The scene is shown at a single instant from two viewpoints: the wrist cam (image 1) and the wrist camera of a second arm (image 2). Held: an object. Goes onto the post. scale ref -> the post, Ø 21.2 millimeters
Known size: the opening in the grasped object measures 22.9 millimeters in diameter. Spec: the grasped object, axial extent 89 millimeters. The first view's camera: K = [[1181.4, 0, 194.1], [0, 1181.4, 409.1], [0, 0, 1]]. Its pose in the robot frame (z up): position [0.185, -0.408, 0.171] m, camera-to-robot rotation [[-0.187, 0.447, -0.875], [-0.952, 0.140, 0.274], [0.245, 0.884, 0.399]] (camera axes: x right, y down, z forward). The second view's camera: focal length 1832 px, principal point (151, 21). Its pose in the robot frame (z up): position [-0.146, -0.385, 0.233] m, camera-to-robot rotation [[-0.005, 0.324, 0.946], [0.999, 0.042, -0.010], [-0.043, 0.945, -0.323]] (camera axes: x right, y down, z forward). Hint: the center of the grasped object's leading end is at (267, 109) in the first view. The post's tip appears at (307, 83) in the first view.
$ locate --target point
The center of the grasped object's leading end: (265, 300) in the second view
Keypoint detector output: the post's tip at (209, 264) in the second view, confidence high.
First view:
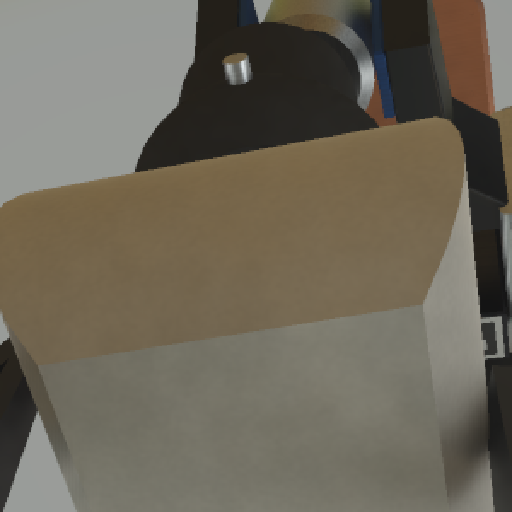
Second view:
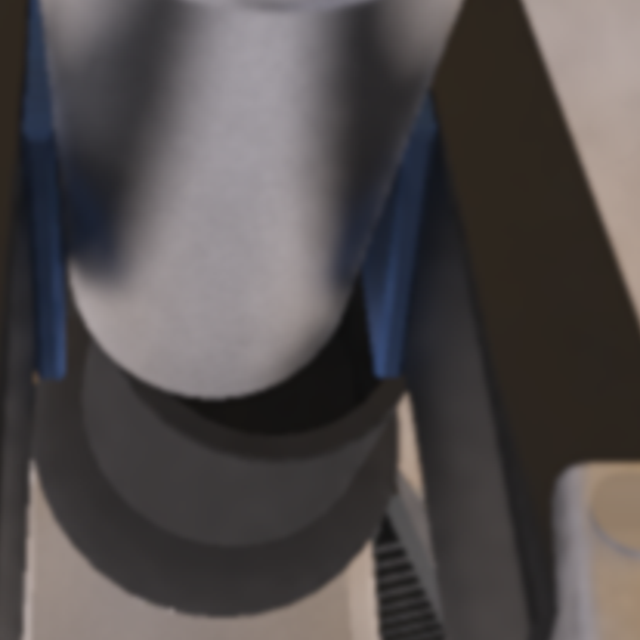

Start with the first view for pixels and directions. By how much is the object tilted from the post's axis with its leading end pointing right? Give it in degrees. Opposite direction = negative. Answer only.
-7.3
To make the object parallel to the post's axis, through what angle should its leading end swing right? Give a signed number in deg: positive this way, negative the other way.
7.3
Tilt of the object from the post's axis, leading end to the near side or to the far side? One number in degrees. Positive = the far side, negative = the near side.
-3.2
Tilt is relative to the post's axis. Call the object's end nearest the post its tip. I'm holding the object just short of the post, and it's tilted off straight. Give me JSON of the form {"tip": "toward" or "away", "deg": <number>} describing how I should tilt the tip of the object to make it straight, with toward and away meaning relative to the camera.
{"tip": "away", "deg": 3.2}
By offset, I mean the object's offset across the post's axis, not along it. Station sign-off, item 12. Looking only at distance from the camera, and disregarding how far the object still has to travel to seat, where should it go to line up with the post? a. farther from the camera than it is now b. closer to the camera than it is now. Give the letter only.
b
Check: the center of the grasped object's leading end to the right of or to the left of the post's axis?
left
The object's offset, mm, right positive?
-4.9 mm
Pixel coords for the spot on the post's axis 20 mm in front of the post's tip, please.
(296, 125)
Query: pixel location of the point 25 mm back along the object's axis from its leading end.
(266, 183)
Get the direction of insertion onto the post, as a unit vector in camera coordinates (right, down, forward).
[0.16, -0.53, 0.83]
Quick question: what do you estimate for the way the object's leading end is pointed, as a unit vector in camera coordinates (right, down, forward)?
[0.05, -0.61, 0.79]
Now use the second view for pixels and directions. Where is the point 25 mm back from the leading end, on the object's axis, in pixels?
(226, 401)
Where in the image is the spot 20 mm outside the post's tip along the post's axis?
(201, 333)
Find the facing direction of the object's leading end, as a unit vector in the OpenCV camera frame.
[0.10, -0.51, -0.85]
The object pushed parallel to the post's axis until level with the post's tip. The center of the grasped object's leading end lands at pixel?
(276, 255)
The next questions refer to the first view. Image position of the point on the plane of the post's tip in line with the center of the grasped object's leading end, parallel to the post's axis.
(275, 84)
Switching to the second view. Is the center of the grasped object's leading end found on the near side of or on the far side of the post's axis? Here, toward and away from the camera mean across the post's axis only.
far side
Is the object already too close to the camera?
No
